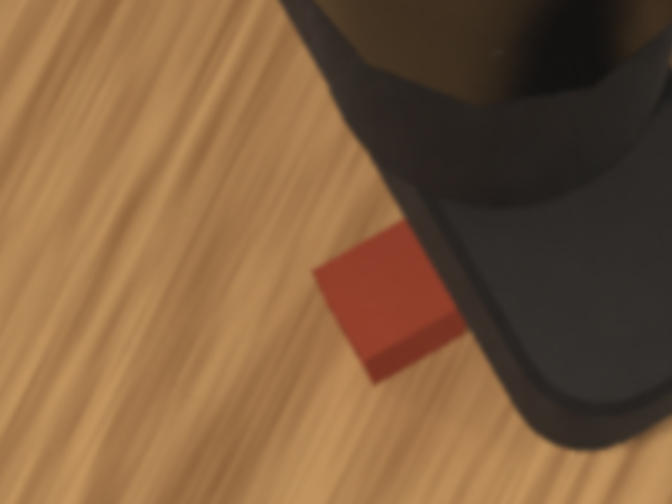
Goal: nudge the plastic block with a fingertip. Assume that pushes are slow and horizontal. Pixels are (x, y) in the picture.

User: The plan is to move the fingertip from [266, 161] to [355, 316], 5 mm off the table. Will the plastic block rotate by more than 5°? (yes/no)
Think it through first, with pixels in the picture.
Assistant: In the picture, it goes mostly down.
The center of mass is at [391, 303]. Projected to the push's height, it's at [395, 315].
The push's line passes left of the center of mass.
Pushing down, left of the center of mass, turns it counterclockwise.
Answer: yes
